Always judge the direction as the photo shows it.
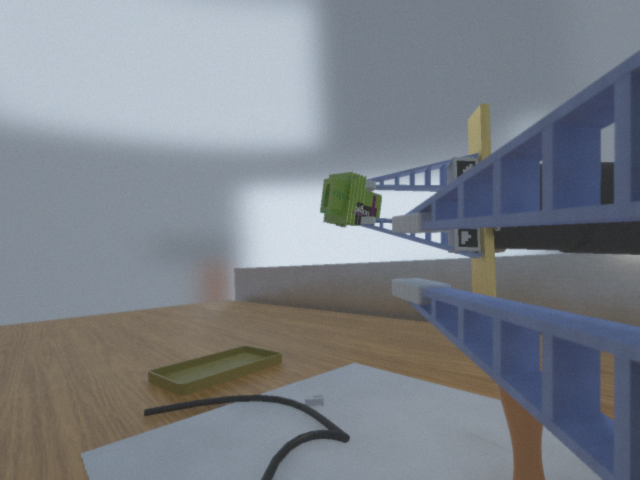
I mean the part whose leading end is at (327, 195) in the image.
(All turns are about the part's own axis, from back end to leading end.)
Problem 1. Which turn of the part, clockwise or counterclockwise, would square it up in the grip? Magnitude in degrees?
9° counterclockwise
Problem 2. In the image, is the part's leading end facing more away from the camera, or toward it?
toward
